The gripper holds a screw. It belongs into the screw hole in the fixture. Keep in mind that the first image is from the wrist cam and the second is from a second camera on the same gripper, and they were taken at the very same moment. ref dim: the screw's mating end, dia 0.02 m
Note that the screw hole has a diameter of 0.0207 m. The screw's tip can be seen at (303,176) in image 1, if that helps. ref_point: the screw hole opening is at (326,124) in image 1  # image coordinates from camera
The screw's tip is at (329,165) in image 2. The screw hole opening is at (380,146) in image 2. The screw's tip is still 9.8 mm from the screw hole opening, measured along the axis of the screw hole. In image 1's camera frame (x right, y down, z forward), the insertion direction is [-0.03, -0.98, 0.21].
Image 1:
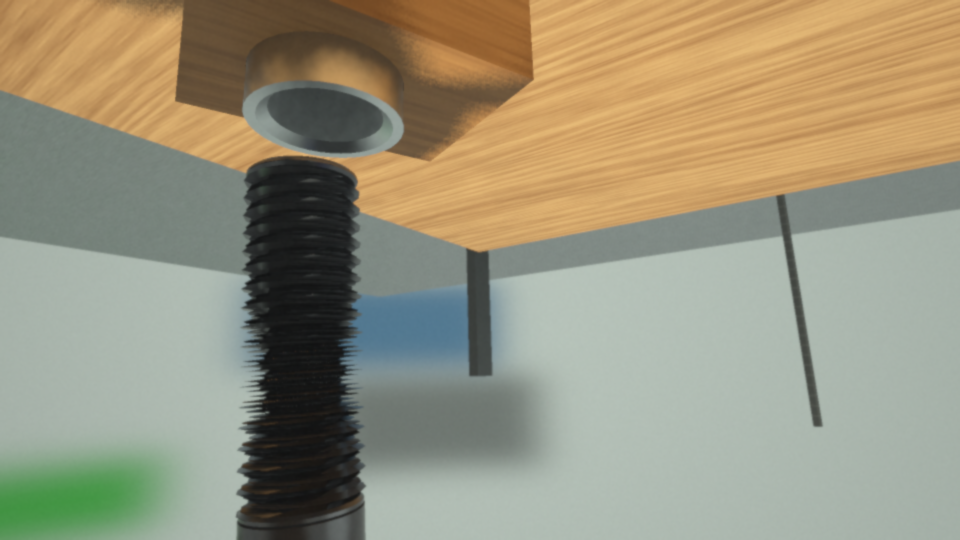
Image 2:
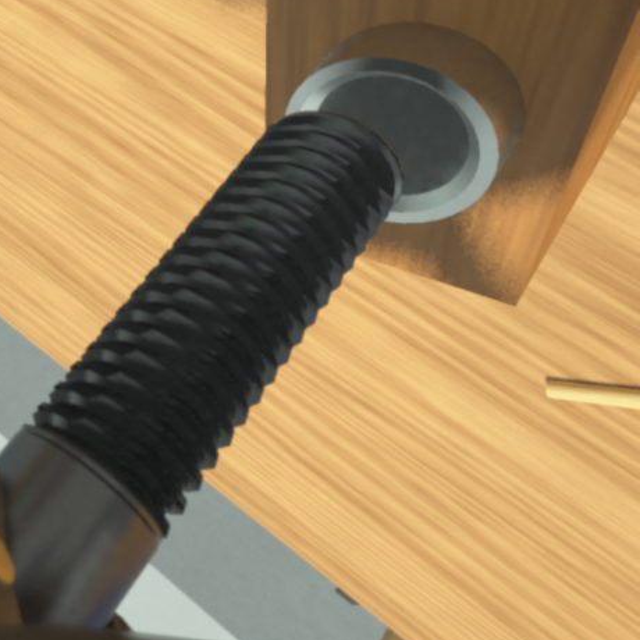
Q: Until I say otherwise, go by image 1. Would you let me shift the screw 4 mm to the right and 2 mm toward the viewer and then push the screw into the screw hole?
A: Not yet. Swing the screw's tail end 2 degrees to the left, pivoting on its tip. Then make that move, and push it straight in.
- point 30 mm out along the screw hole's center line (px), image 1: (320,283)
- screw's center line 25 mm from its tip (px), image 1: (303,311)
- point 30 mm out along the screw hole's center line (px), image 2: (274,283)
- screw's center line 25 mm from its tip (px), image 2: (234,290)
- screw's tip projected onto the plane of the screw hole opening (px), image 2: (362,124)
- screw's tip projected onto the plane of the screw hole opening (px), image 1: (306,127)
